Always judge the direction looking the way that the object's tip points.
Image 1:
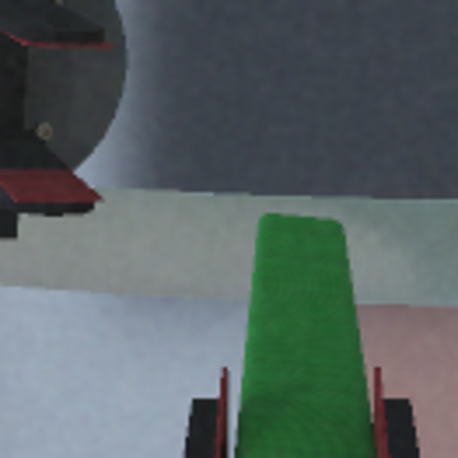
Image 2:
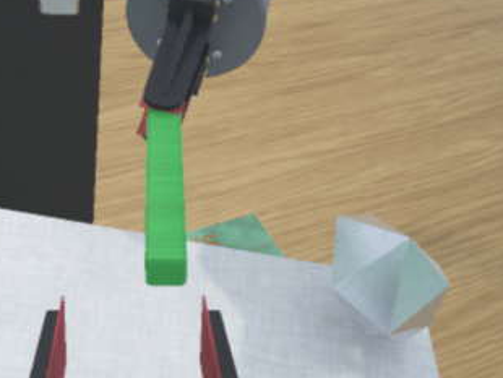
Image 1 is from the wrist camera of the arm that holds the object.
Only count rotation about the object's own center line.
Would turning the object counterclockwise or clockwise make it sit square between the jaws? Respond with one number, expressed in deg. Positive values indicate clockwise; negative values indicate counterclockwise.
-6
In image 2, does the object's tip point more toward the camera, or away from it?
toward
